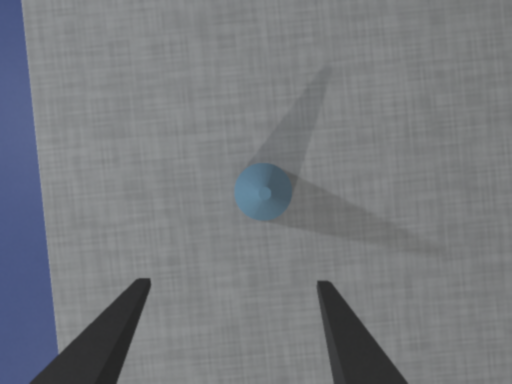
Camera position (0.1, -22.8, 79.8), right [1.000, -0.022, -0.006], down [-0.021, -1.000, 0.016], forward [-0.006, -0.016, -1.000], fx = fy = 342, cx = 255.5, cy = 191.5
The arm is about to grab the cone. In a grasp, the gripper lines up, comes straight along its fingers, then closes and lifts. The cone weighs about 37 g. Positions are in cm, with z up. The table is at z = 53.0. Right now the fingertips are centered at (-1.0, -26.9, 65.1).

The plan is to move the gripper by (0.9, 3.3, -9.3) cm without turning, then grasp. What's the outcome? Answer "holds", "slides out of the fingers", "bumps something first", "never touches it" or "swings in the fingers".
holds
